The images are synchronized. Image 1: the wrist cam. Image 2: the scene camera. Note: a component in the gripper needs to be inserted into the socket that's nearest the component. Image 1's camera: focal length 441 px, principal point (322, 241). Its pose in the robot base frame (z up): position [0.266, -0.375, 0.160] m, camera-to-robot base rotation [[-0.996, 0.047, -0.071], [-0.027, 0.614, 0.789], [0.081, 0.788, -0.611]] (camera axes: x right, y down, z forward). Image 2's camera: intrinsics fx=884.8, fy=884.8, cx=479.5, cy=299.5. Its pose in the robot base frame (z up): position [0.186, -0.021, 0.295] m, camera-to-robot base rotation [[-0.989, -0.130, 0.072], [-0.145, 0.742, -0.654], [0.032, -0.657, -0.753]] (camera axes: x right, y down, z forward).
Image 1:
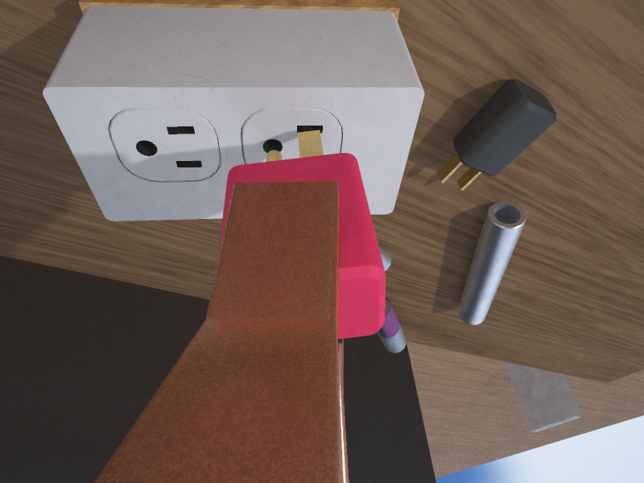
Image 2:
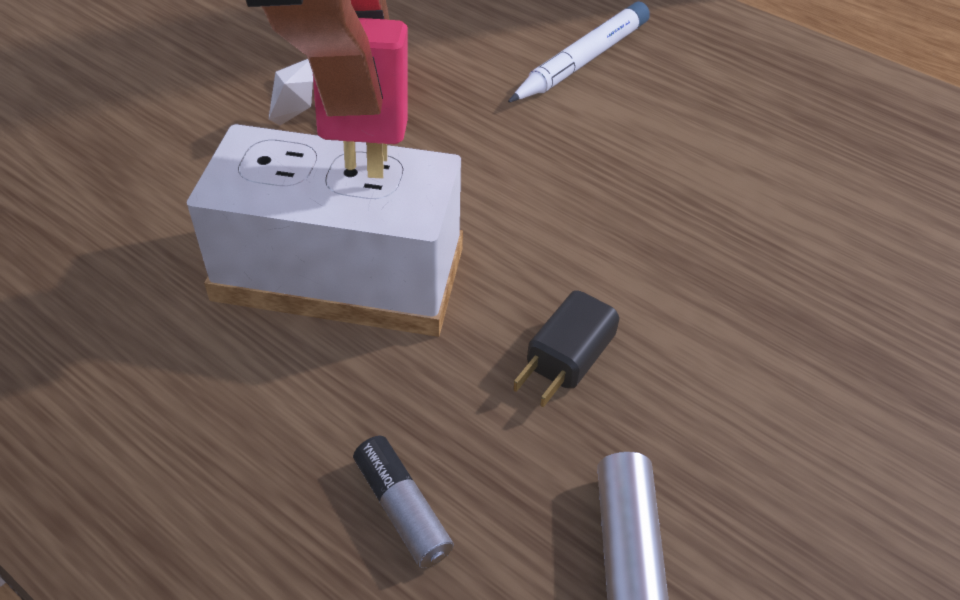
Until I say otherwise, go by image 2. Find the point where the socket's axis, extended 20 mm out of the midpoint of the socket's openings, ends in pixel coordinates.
(361, 135)

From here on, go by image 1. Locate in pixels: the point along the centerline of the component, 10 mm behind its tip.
(295, 173)

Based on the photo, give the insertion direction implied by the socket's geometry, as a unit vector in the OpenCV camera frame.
[-0.08, -0.79, 0.61]

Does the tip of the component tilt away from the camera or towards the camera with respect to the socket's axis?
Away

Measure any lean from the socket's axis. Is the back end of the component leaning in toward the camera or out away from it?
toward

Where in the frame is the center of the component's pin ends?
(294, 153)

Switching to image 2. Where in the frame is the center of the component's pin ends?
(365, 168)

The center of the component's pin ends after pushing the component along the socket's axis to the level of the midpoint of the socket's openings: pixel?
(365, 174)

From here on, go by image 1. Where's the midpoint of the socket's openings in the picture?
(292, 146)

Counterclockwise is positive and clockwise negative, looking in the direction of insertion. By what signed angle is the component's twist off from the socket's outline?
+7.2°

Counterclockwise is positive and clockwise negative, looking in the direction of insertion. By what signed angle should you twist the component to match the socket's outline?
-7.2°

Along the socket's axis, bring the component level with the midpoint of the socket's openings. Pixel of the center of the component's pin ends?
(293, 146)

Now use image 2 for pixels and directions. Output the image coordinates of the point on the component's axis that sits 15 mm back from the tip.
(363, 135)

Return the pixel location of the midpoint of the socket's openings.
(364, 174)
